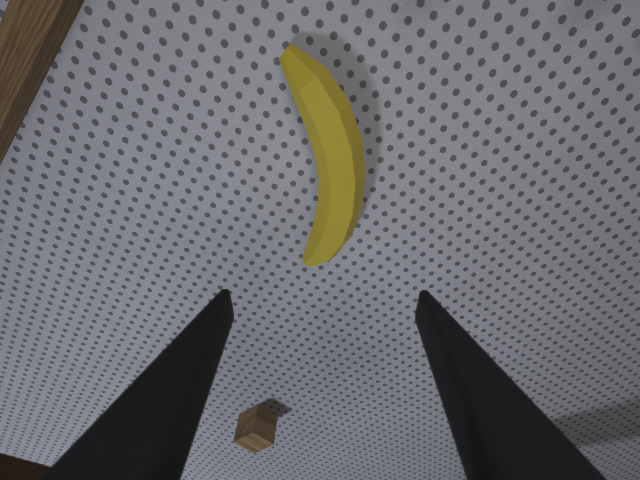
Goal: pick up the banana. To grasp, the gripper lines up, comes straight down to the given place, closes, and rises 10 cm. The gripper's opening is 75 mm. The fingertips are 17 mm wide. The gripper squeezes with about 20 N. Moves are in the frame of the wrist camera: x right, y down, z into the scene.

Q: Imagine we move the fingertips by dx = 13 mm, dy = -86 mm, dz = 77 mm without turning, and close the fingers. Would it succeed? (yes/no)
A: yes
